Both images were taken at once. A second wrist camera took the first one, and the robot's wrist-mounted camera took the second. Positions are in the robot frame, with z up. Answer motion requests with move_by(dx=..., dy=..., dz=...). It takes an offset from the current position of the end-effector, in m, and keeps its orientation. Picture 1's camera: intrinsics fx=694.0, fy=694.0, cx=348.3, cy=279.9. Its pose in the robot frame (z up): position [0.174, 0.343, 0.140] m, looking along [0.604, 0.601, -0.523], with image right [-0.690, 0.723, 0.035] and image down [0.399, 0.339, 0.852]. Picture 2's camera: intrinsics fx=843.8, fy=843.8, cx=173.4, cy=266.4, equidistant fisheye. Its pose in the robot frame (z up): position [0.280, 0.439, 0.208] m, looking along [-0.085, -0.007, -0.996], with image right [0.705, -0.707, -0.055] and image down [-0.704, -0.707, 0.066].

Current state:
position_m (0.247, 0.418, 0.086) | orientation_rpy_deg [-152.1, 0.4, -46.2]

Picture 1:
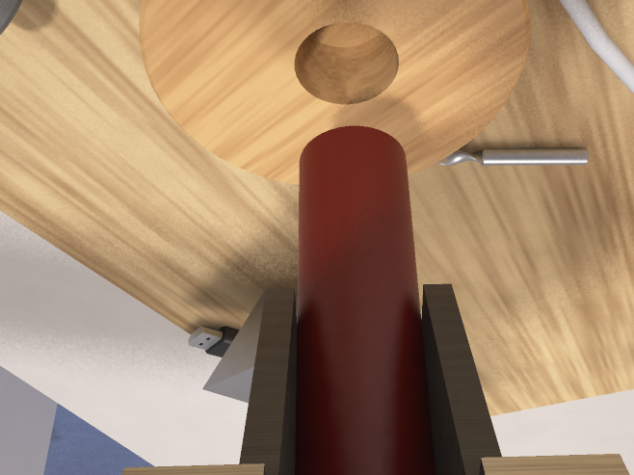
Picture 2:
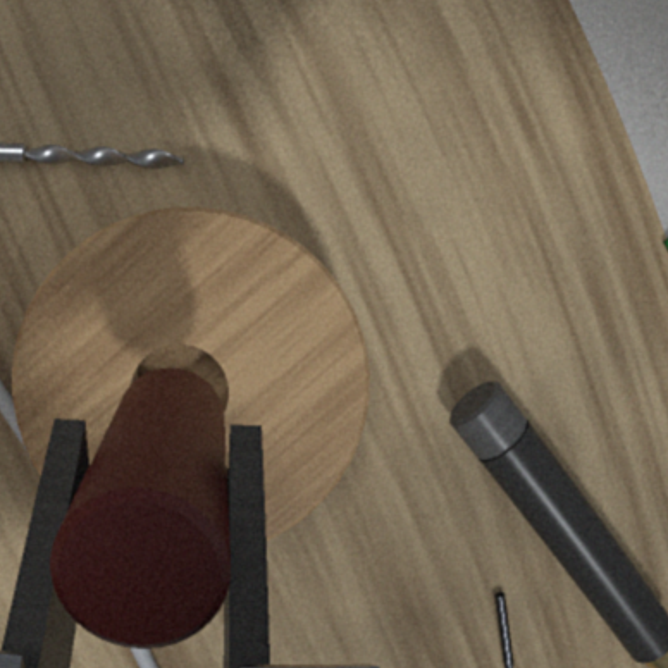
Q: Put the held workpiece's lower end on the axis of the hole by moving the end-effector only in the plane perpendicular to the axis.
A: move_by(dx=0.000, dy=-0.001, dz=0.000)
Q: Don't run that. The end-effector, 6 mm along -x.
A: move_by(dx=-0.006, dy=0.000, dz=0.000)
